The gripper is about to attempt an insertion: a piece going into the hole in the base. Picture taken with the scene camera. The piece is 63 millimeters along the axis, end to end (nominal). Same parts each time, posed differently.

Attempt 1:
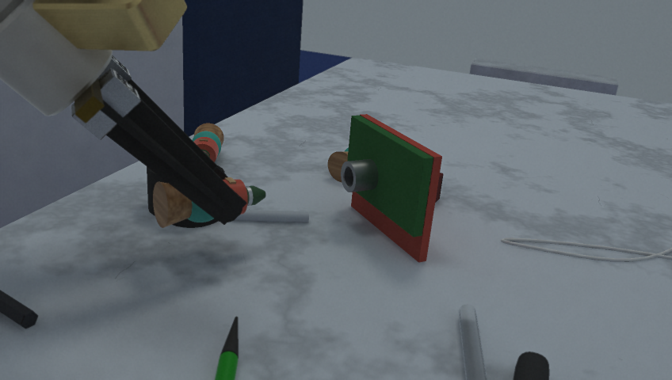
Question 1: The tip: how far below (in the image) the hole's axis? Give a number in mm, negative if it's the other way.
4.5
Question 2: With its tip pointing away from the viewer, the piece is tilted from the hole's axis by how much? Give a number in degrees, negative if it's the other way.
6
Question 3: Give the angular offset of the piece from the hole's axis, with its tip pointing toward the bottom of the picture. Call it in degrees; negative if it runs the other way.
1
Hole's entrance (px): (348, 176)
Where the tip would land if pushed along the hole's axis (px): (351, 183)
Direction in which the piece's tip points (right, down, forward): [0.83, -0.09, 0.55]

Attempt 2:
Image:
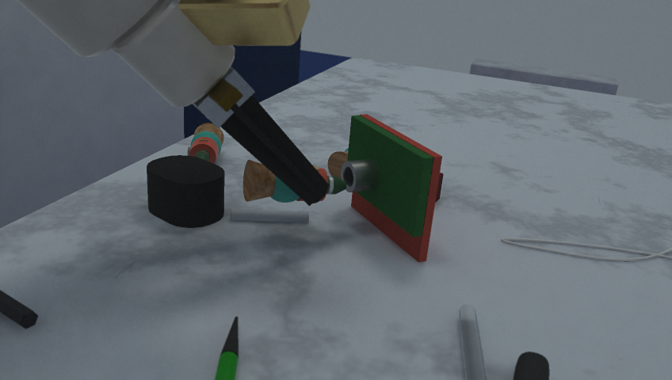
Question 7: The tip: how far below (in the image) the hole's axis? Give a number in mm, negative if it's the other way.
5.5
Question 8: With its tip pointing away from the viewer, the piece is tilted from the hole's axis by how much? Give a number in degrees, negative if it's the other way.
-5
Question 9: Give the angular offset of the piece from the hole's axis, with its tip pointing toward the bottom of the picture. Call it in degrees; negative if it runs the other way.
9
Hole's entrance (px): (348, 176)
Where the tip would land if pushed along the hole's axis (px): (352, 185)
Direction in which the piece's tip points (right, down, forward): [0.93, 0.05, 0.37]

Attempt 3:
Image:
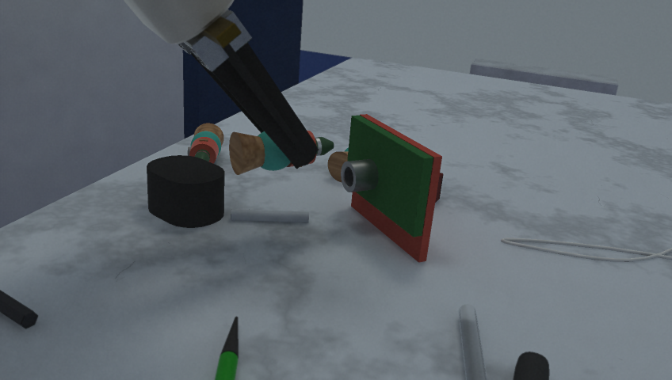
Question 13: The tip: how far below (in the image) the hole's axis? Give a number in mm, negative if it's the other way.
-21.3
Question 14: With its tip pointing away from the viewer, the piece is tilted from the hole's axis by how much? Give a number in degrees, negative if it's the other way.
0
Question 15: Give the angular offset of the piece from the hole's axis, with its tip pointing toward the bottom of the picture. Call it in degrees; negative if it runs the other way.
0
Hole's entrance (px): (348, 176)
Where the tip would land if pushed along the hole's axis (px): (348, 143)
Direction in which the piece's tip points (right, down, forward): [0.89, -0.11, 0.44]

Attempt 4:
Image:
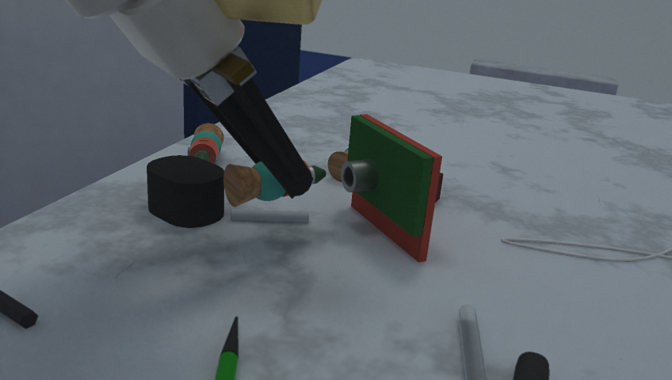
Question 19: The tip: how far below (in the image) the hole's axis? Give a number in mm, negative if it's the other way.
-4.1
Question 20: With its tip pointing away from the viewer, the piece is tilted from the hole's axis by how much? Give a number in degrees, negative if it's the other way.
5
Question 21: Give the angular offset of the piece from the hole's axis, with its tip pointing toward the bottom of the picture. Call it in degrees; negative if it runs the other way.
-1
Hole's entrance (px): (348, 176)
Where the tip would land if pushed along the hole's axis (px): (346, 170)
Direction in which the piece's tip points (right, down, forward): [0.84, -0.13, 0.52]

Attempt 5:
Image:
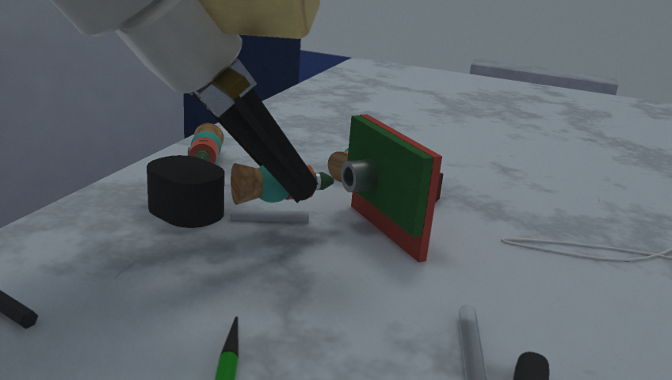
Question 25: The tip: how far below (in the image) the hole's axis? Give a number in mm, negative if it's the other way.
1.2
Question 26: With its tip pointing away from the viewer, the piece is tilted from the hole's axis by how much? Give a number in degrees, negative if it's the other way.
-4
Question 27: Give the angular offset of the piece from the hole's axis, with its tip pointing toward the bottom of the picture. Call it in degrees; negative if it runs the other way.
4
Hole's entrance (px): (348, 176)
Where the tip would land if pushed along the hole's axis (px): (347, 178)
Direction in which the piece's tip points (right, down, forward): [0.92, -0.04, 0.39]

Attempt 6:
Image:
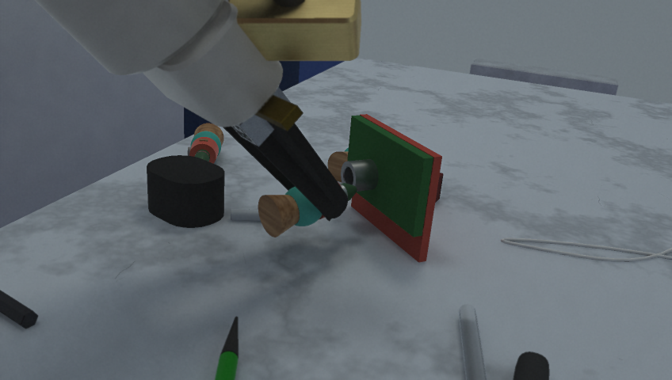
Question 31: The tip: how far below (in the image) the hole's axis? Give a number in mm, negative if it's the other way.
8.3
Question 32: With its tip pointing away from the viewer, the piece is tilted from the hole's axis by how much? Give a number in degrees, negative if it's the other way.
8
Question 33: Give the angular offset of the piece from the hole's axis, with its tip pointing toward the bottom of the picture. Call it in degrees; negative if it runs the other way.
-8
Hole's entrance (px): (348, 176)
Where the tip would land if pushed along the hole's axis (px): (357, 188)
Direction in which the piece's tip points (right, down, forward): [0.79, -0.25, 0.56]
